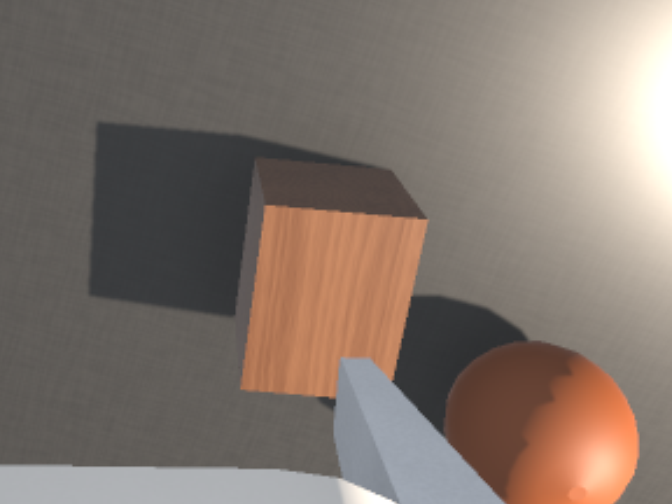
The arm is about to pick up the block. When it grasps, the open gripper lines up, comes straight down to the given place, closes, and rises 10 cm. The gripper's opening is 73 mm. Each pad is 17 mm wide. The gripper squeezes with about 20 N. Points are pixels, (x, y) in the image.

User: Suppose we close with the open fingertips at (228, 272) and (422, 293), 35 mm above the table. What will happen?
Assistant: It's held firmly, and lifts cleanly.
